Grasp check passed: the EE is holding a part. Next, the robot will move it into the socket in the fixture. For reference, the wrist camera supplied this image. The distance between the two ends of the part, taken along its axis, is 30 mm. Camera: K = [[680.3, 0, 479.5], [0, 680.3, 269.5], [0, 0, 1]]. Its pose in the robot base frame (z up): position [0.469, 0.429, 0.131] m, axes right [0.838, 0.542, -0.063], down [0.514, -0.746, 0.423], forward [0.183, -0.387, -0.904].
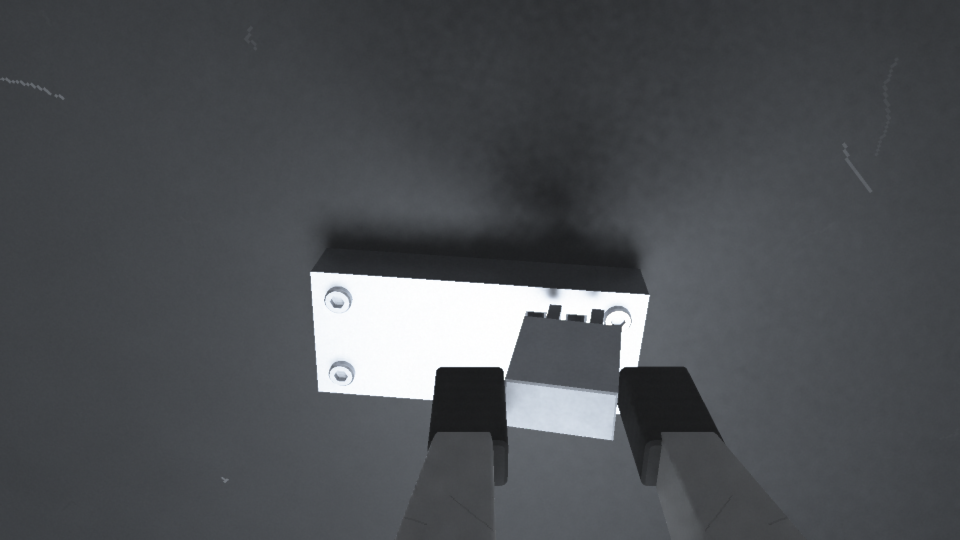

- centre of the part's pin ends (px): (576, 312)
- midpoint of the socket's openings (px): (555, 322)
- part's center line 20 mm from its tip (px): (565, 371)
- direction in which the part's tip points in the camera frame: [0.21, -0.44, 0.87]
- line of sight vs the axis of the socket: 29°
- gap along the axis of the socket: 3.5 mm
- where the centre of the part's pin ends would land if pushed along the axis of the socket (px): (575, 303)
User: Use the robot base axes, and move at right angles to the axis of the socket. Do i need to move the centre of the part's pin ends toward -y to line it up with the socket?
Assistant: yes
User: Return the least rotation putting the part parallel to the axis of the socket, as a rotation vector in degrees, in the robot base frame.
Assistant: [-6, 6, 0]
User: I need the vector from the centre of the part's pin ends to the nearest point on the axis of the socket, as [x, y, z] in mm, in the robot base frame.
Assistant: [-0.8, -5.6, 0.0]
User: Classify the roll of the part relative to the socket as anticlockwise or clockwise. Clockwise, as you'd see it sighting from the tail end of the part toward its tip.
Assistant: anticlockwise
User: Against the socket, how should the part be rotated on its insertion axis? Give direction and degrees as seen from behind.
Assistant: Clockwise 3°
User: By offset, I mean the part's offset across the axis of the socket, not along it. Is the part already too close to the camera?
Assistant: Yes
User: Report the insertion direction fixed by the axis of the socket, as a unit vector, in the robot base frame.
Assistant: [0.00, 0.00, -1.00]
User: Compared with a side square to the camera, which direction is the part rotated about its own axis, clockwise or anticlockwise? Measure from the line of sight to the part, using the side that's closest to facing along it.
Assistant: anticlockwise
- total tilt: 9°
